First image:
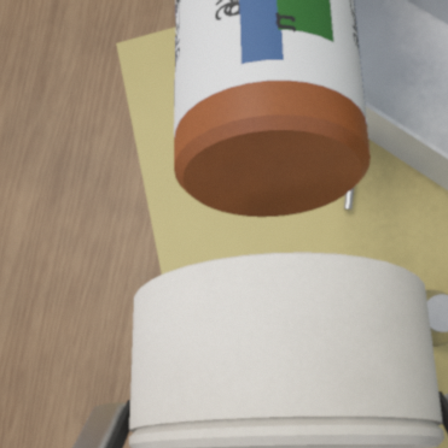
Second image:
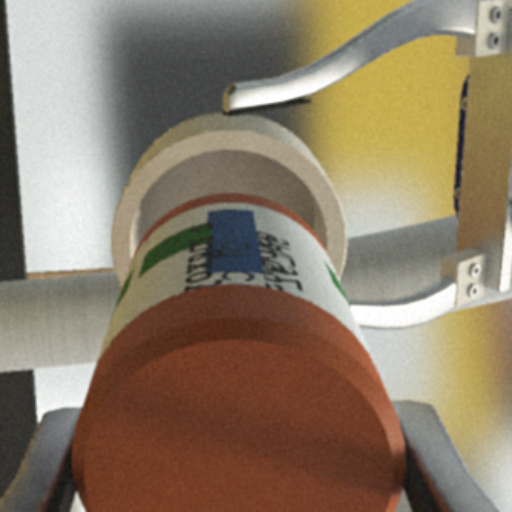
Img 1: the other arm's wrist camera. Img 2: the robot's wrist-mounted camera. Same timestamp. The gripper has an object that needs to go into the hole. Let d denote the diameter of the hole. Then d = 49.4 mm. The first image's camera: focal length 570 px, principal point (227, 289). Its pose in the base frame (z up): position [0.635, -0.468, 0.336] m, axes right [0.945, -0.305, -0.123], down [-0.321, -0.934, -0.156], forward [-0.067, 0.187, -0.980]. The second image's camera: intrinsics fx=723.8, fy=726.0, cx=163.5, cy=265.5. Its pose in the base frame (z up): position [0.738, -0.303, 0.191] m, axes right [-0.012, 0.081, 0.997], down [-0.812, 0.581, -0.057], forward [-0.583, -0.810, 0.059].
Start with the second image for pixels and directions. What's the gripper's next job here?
It's lined up and straight, so push it straight in.
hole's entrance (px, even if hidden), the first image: (276, 302)
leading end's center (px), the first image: (271, 179)
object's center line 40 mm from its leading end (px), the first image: (265, 34)
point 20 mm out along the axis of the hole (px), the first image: (273, 215)
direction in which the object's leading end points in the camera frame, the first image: [0.02, 0.95, -0.30]
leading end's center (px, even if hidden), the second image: (229, 290)
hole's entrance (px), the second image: (227, 247)
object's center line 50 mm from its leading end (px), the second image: (233, 415)
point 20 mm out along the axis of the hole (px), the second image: (228, 275)
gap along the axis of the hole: 0.0288 m
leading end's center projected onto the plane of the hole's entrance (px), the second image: (227, 247)
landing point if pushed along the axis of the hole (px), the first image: (276, 302)
